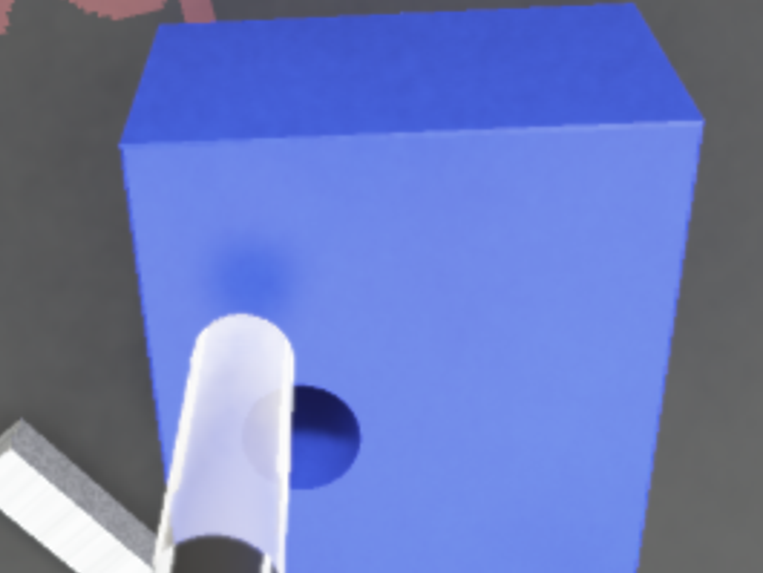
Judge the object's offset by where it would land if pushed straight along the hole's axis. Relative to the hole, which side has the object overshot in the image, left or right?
Left
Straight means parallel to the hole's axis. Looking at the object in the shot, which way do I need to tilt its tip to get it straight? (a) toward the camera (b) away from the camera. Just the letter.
a
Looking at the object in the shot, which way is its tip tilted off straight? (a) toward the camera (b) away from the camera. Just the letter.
b
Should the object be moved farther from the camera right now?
Yes
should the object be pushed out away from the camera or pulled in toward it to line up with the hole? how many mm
pushed out away from the camera, 14.7 mm
